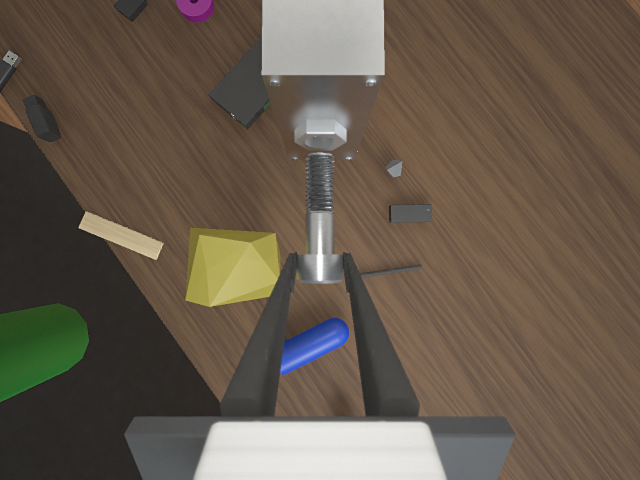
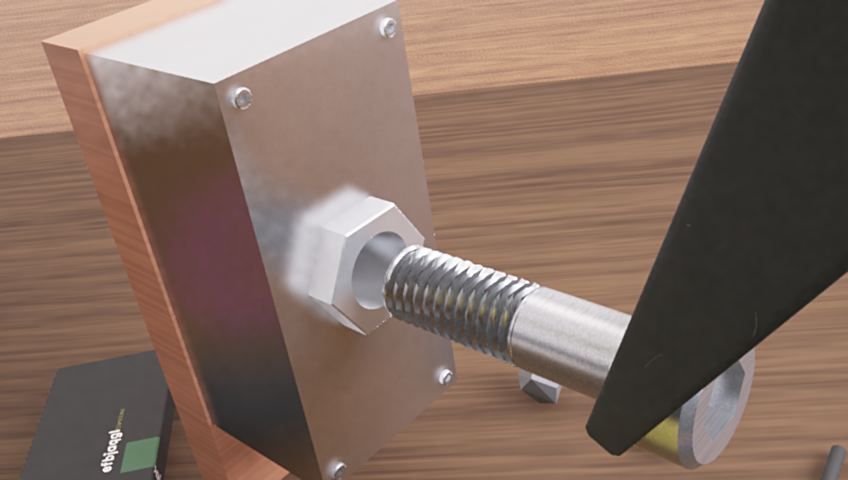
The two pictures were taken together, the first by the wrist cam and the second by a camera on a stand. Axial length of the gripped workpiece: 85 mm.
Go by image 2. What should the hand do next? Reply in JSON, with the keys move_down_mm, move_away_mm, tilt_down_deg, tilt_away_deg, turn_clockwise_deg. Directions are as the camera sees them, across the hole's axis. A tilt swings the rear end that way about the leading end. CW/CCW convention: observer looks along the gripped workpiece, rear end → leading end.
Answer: {"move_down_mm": -0.2, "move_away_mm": 0.4, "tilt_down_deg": 0, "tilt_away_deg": 0, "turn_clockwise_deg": 0}
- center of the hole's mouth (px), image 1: (320,142)
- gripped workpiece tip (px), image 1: (319,156)
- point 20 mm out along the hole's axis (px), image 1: (320,171)
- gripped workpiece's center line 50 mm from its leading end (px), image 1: (319,229)
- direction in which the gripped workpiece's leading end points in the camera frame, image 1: [0.00, -1.00, 0.06]
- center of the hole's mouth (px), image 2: (380,270)
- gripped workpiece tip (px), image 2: (407,281)
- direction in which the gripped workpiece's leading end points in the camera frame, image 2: [-0.74, -0.24, 0.62]
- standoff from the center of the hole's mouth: 10.0 mm
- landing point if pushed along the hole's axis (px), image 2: (379,270)
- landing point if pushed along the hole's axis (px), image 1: (319,142)
